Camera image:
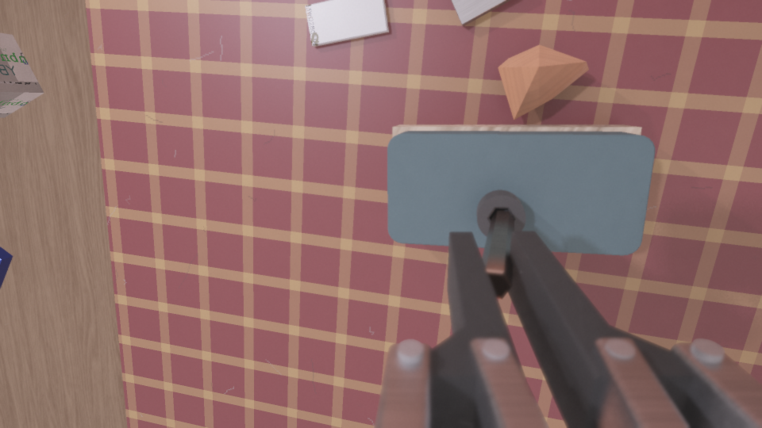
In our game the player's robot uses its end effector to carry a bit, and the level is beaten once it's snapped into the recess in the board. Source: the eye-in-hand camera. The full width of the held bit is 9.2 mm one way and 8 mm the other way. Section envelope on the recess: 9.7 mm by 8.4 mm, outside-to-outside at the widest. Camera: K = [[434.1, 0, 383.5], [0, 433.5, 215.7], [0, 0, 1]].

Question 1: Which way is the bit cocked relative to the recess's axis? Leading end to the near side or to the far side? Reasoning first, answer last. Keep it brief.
Leading end at (502, 220)
50 mm back along its center line: (497, 261)
If it were straight, that would be at (513, 262)
The difference has a component of 4.6 px to the near side
At about 3.16 px/mm, that's 4.6 / 3.16 = 1.5 mm
Its rear end leans asin(1.5 / 50) = 2° that way, so its leading end points to the far side
Answer: far side

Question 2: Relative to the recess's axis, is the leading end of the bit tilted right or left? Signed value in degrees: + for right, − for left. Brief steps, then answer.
Leading end at (502, 220)
50 mm back along its center line: (497, 261)
If it were straight, that would be at (513, 262)
The difference has a component of 15.4 px left
At about 3.44 px/mm, that's 15.4 / 3.44 = 4.5 mm
Its rear end leans asin(4.5 / 50) = 5° that way, so its leading end points right
Answer: 5

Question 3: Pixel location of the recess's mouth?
(501, 218)

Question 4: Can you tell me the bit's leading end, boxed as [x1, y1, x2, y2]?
[493, 211, 512, 228]

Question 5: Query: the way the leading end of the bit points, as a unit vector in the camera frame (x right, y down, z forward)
[0.29, -0.24, 0.93]

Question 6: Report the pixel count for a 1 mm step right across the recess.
2.5

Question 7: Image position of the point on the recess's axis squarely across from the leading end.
(501, 219)

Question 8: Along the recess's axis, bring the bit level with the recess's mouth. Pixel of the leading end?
(502, 219)

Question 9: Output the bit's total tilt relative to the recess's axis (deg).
5 degrees
